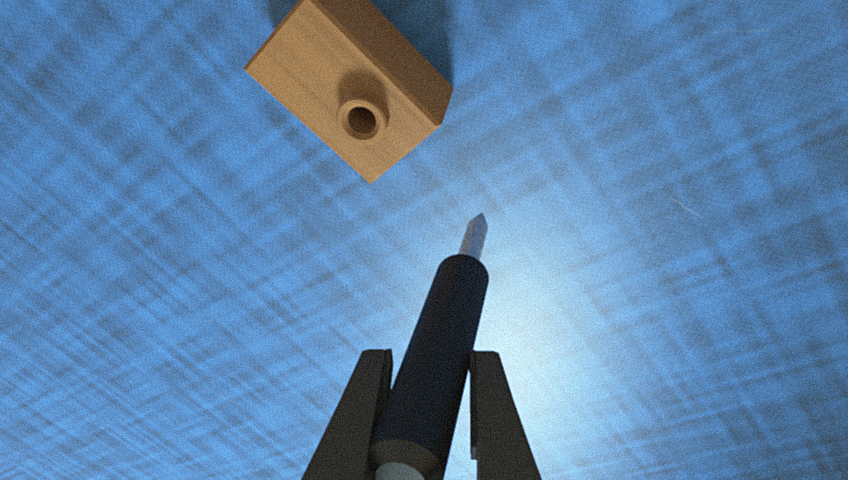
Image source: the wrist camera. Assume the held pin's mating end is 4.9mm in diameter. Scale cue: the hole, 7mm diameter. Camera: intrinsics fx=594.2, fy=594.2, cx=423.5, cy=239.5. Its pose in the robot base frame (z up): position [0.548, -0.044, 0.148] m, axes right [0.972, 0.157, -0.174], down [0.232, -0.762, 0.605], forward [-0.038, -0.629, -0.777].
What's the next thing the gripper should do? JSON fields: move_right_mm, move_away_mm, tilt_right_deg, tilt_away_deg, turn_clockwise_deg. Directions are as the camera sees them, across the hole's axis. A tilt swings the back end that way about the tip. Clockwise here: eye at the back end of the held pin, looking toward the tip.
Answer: {"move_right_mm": -34.6, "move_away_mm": -12.1, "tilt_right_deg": 5, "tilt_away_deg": 8, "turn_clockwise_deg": 0}
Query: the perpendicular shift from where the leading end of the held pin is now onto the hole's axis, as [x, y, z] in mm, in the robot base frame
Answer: [-32.8, 16.3, 0.0]
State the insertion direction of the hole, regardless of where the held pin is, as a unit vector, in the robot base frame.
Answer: [0.00, 0.00, -1.00]
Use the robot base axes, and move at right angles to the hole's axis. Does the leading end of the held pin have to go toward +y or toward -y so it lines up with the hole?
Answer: +y
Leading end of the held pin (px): [481, 213]
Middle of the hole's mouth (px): [360, 122]
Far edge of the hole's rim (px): [357, 134]
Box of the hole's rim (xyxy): [346, 108, 375, 135]
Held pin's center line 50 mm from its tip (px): [444, 337]
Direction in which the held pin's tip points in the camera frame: [0.21, -0.47, 0.86]
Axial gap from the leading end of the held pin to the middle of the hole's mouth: 1.7 mm
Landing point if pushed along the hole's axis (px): [482, 209]
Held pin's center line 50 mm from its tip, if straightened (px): [454, 371]
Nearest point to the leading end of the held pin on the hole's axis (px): [358, 125]
